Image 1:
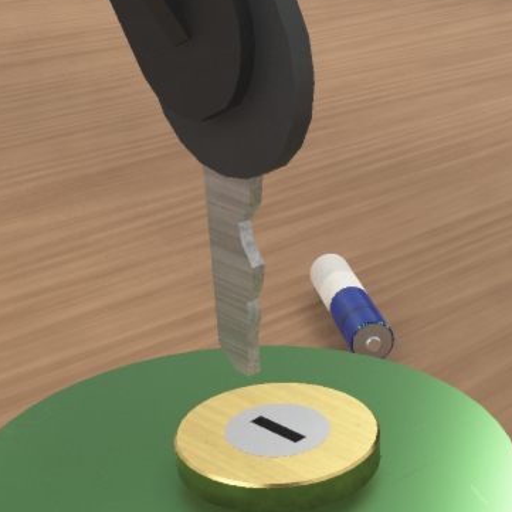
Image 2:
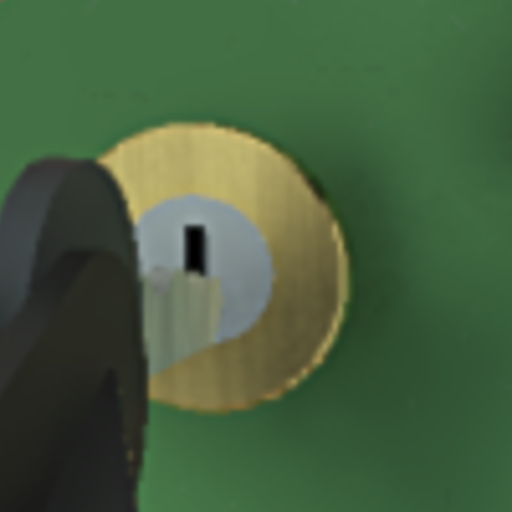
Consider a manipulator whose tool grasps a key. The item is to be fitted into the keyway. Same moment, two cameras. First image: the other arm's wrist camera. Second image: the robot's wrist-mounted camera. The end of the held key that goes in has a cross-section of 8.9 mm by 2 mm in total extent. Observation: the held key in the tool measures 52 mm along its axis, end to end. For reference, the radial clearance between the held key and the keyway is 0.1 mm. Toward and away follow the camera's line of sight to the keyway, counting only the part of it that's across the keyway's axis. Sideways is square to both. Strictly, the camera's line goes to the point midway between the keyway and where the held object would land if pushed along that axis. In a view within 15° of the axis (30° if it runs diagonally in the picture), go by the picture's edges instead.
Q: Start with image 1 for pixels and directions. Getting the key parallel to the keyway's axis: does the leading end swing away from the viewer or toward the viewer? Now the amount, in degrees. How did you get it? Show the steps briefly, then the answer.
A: If it were straight, the key would be seen about 63° from end-on
It's seen about 62° from end-on
Its rear end leans 63 - 62 = 1° toward the viewer, so its leading end points away from the viewer
So: 1° toward
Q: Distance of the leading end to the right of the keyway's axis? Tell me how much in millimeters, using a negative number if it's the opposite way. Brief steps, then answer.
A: Leading end at (247,370), keyway at (277,429)
Gap along the axis ≈ 10.5 mm
Pushed straight in, it lands at (253,438)
Its miss has a component of 25.1 px to the left
Scale that way ≈ 7.22 px/mm
Offset = 25.1 / 7.22 = 3.5 mm
So: -3.5
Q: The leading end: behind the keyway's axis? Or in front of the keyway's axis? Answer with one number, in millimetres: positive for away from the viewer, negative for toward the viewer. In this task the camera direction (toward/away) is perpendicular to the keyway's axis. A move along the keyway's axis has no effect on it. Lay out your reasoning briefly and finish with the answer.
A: Image 1: leading end at (247,370), keyway at (277,429)
Image 2: leading end at (210,291), keyway at (196,270)
Let g be the gap along the axis, d the offset away from image 1's camera, and s the offset to the right in image 1
s ≈ -3.5 mm
In image 1 it looks 8.0 mm out along the axis: 0.86 g + 0.5 d + 0.01 s = 8.0
In image 2 it looks -0.4 mm out along the axis: 0.27 g + 0.87 d + 0.42 s = -0.4
Solving: g = 10.5 mm, d = -2.0 mm
So: -2.0
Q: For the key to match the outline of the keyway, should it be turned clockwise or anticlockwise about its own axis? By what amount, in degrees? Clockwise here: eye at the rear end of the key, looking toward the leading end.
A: 2° anticlockwise
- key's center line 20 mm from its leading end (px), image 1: (237,225)
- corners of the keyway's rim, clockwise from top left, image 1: (249,421), (261,415), (306,437), (295,443)
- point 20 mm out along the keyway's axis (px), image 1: (269,296)
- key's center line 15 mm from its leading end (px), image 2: (166,308)
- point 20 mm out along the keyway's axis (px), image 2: (136,292)
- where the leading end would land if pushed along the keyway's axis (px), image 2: (237,278)
